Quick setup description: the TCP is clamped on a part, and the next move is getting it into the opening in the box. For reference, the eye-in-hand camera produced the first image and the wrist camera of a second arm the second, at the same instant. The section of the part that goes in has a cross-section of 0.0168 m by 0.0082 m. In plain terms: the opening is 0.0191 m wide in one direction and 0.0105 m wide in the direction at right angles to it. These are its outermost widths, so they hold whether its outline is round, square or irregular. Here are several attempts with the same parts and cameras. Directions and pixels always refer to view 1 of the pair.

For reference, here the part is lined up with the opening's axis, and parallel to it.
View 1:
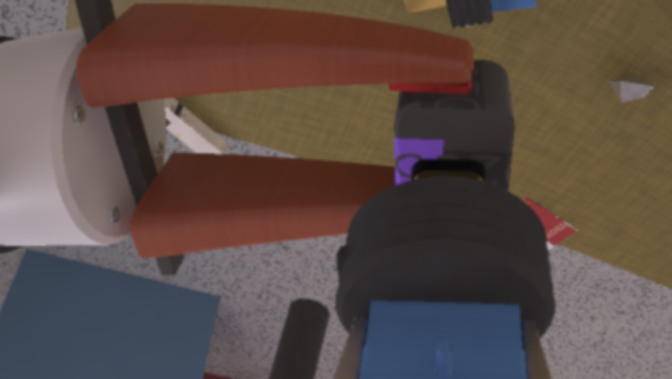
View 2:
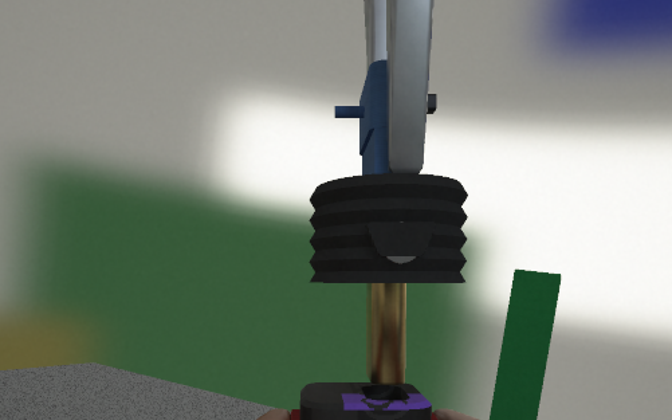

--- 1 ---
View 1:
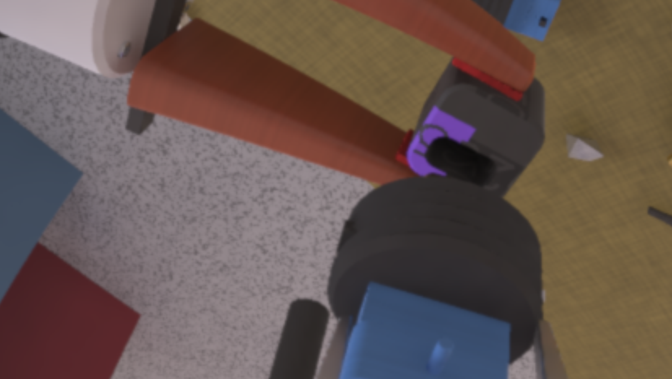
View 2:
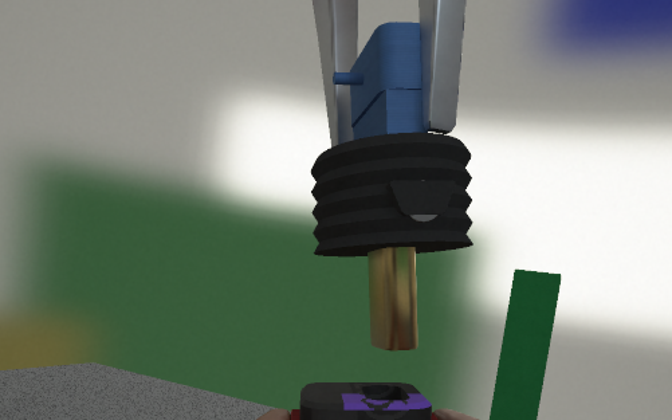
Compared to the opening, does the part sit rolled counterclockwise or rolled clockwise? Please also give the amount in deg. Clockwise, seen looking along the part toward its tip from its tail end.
Counterclockwise, 9.7 deg
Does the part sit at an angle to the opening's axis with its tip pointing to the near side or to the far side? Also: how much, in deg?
Far side, 1.8 deg
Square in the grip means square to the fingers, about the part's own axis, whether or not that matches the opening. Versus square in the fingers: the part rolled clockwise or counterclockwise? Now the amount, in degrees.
Clockwise, 17.1 deg

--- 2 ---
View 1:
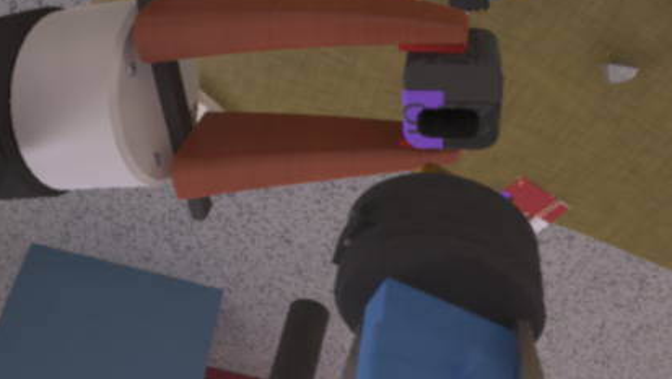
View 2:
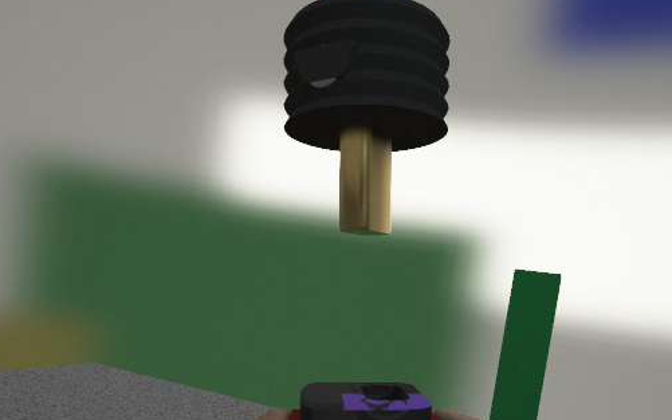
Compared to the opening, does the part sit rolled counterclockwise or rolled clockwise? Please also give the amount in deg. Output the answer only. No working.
Clockwise, 29.4 deg
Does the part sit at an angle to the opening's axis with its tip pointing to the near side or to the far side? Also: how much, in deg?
0.0 deg
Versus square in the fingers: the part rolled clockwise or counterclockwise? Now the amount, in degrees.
Clockwise, 29.4 deg

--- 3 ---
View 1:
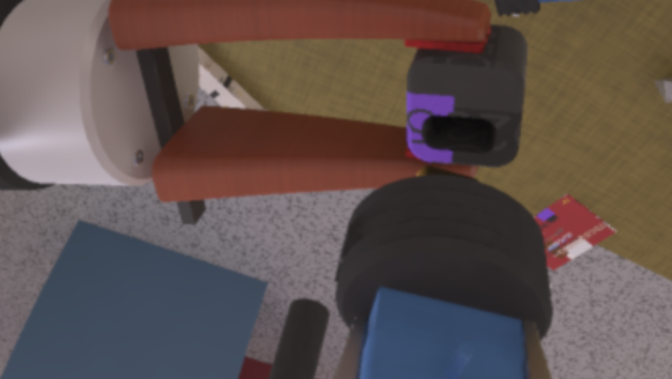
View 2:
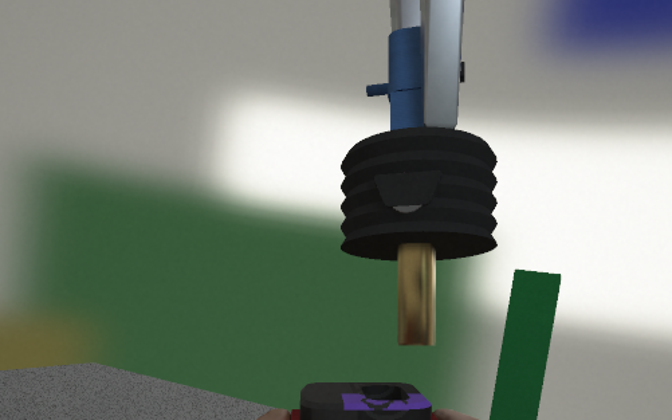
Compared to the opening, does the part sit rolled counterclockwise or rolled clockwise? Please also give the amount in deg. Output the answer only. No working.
Clockwise, 16.4 deg
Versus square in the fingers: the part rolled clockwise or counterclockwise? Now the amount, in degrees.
Clockwise, 16.4 deg

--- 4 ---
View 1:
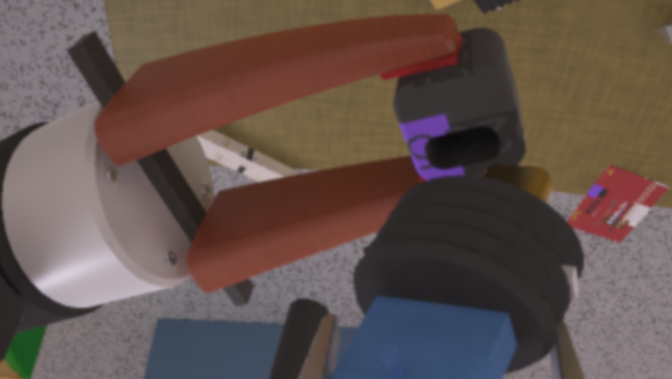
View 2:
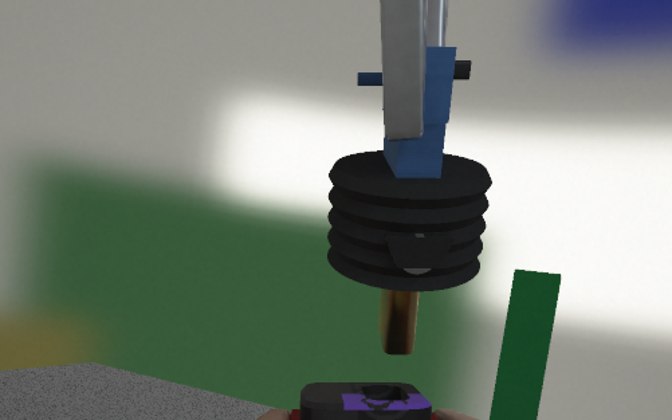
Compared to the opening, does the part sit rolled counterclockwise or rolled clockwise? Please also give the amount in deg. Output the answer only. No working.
Clockwise, 1.2 deg
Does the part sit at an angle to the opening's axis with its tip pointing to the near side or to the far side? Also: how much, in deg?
Near side, 4.2 deg
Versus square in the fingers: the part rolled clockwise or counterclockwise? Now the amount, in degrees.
Counterclockwise, 16.9 deg

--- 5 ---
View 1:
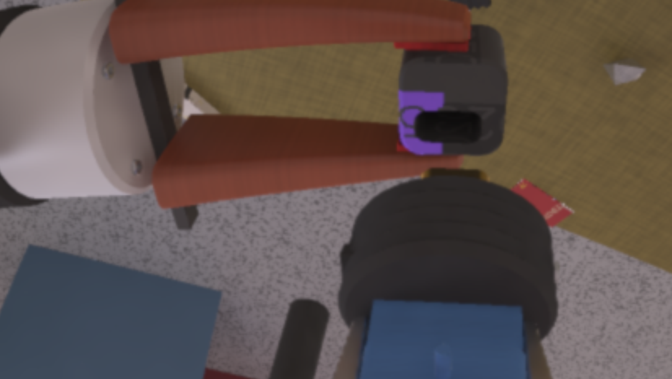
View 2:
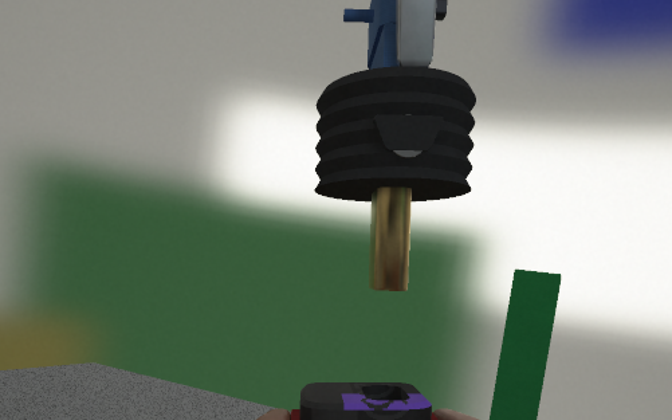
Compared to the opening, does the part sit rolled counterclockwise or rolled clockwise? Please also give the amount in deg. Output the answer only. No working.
0.0 deg
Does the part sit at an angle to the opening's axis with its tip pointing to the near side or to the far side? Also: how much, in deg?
Near side, 1.2 deg
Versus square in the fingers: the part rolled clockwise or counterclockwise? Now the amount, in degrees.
0.0 deg
